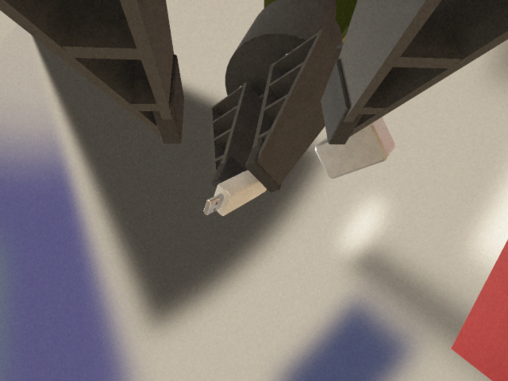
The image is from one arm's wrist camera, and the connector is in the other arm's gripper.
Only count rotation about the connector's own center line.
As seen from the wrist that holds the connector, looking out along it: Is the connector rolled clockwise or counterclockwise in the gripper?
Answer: Clockwise

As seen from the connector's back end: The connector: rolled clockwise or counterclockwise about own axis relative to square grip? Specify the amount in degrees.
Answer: 31.2° clockwise
